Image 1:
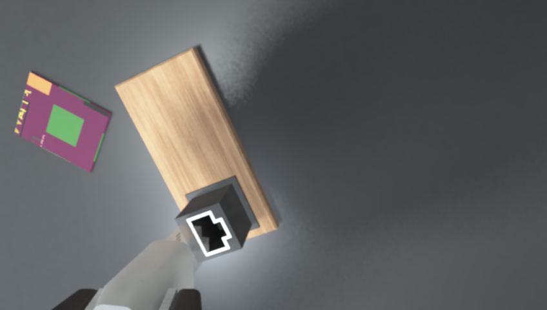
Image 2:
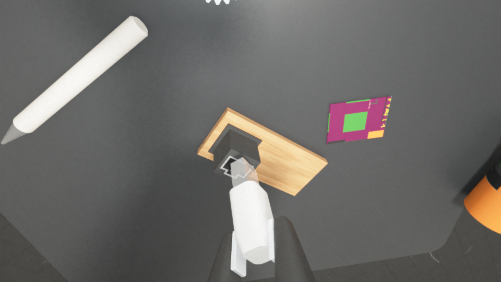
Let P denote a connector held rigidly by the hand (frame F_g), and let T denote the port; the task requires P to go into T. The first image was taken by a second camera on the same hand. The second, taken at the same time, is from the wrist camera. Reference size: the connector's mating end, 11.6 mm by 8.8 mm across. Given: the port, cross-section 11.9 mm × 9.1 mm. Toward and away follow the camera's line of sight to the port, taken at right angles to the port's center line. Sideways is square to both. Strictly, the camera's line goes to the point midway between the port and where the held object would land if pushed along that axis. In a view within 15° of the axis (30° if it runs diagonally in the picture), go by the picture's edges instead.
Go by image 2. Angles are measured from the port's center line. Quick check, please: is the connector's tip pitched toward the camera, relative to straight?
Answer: Yes

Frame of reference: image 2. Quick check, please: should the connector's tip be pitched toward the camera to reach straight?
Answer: No

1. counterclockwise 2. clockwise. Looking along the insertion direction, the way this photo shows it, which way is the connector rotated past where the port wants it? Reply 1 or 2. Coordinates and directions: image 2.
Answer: 2

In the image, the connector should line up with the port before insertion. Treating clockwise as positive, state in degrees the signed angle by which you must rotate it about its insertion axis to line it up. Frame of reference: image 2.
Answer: -23.9°

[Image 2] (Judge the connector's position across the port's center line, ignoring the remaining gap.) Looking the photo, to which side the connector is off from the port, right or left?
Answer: Right

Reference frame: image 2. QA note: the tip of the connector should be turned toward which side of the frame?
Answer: Right

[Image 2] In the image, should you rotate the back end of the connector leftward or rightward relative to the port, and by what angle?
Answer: Leftward, 3.0°

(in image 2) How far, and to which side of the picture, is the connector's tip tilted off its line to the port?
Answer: 3.0° to the left

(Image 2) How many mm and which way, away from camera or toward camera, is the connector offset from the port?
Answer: 3.2 mm toward the camera.
